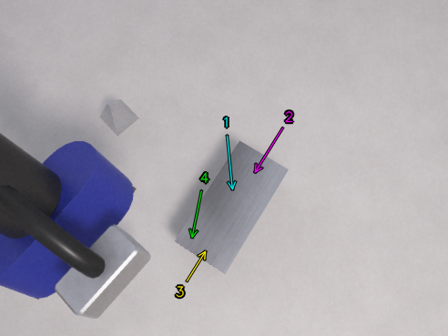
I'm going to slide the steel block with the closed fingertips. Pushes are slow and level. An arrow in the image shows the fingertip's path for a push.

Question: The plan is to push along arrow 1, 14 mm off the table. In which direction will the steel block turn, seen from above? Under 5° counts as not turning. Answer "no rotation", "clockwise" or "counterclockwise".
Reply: clockwise
